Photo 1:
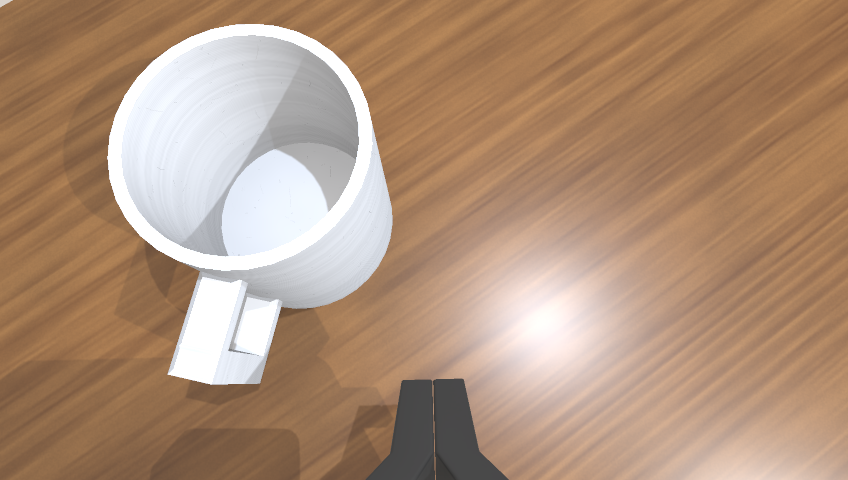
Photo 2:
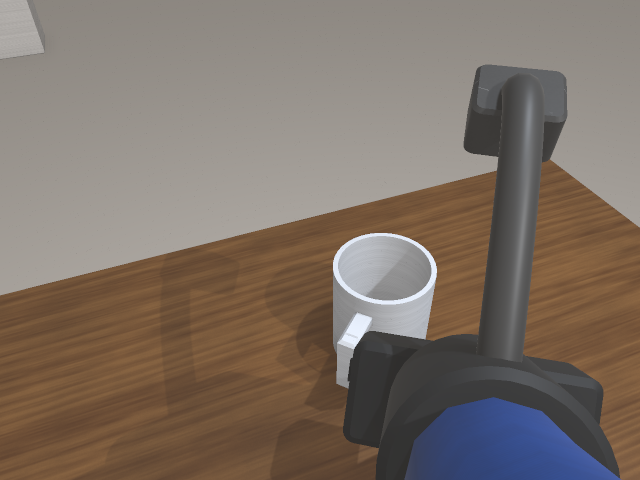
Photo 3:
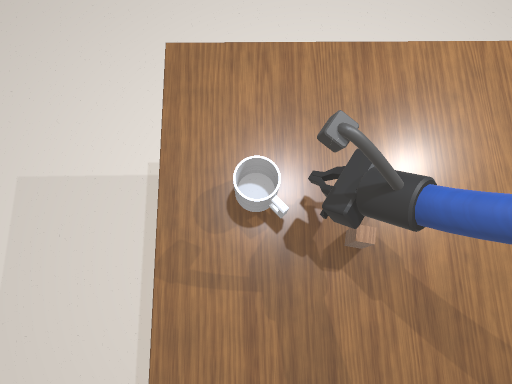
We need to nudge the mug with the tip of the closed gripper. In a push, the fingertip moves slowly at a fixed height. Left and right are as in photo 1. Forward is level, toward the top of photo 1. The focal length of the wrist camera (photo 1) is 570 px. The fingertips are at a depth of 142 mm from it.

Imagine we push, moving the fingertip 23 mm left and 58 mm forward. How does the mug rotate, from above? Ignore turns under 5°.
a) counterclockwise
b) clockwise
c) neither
a

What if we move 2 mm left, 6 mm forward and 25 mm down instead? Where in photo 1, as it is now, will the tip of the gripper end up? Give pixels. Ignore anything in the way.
(427, 371)

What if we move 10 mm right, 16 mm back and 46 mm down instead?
(464, 444)

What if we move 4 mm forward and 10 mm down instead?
(433, 378)
